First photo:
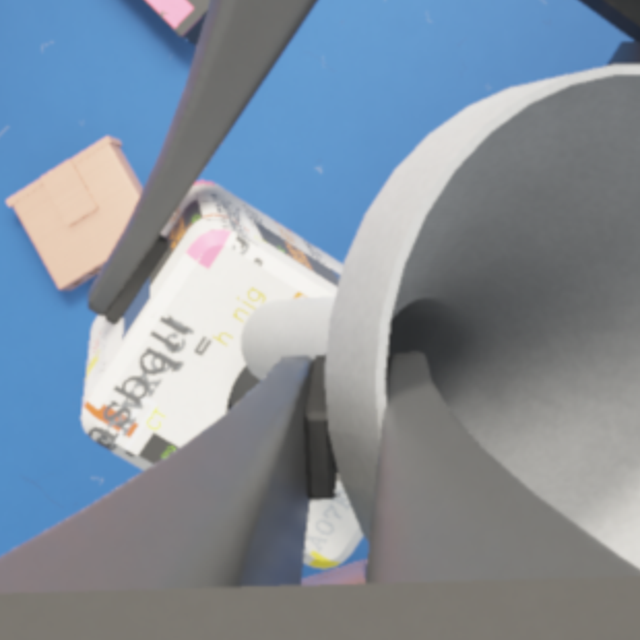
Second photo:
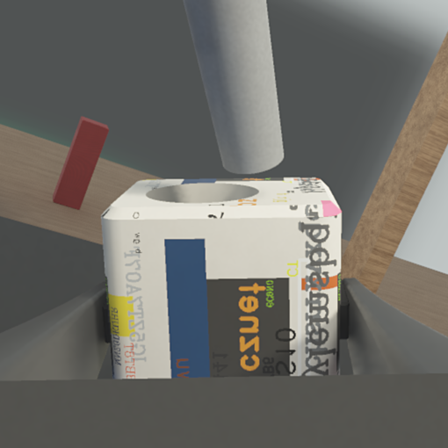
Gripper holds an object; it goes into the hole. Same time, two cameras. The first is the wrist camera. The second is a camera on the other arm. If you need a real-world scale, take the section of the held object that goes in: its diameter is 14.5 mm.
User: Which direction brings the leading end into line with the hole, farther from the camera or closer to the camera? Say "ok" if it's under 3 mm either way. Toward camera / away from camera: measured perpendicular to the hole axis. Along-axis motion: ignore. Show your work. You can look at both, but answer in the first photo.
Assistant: The first photo: leading end at (280, 342), hole at (306, 413)
The second photo: leading end at (253, 159), hole at (202, 192)
Let g be the gap along the axis, d the offset away from the first photo's camera, and s the offset to the right in the first photo
s ≈ 0.3 mm
In the first photo it looks -10.3 mm out along the axis: 0.3 g + 0.95 d = -10.3
In the second photo it looks 5.9 mm out along the axis: 0.98 g + 0.12 d - 0.13 s = 5.9
Solving: g = 7.7 mm, d = -13.3 mm
Final answer: farther

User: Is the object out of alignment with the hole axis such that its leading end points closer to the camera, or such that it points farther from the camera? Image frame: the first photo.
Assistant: farther

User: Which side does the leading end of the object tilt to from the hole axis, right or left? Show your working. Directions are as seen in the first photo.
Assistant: Leading end at (280, 342)
50 mm back along its center line: (454, 356)
If it were straight, that would be at (324, 453)
The difference has a component of 157.3 px right
At about 9.44 px/mm, that's 157.3 / 9.44 = 16.7 mm
Its back end leans asin(16.7 / 50) = 20° that way, so its leading end points left
Final answer: left
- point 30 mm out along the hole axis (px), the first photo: (332, 481)
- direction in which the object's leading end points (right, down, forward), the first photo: [-0.48, 0.04, 0.88]
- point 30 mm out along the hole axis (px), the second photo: (197, 38)
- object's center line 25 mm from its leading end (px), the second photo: (229, 26)
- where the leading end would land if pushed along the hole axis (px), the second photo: (254, 199)
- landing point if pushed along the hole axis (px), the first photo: (275, 329)

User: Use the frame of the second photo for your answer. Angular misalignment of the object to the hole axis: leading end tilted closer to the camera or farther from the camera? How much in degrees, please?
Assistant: farther, 18°

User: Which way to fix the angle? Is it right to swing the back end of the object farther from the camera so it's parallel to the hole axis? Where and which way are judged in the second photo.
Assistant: yes

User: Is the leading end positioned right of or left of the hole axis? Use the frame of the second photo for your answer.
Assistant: right

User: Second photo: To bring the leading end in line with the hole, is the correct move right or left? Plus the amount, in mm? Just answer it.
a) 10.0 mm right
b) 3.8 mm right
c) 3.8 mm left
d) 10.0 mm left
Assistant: d
